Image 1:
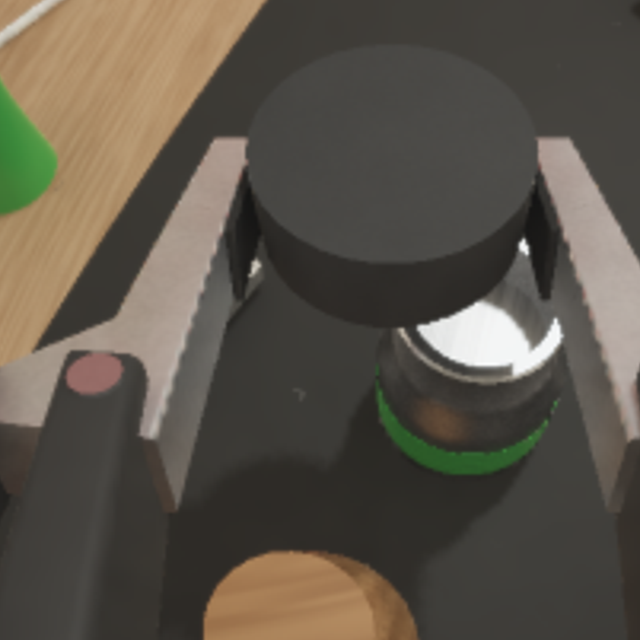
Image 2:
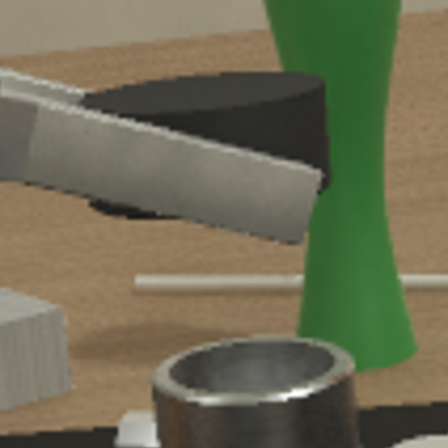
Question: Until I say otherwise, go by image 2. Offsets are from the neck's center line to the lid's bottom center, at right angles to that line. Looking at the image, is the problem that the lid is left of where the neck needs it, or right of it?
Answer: It's left of it.

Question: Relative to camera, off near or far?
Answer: Far

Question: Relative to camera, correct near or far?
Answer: Near
